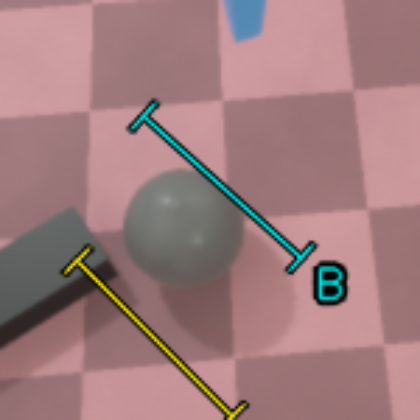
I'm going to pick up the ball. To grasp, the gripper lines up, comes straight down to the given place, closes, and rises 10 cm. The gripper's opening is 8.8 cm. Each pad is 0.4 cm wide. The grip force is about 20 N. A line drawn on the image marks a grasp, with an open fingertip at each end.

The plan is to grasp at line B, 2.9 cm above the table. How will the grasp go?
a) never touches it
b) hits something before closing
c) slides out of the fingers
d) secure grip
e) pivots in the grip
c
